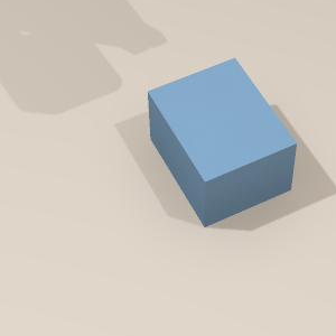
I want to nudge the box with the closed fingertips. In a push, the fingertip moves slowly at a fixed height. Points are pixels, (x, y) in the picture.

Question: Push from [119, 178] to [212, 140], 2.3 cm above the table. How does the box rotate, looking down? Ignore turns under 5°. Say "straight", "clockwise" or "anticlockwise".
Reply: straight
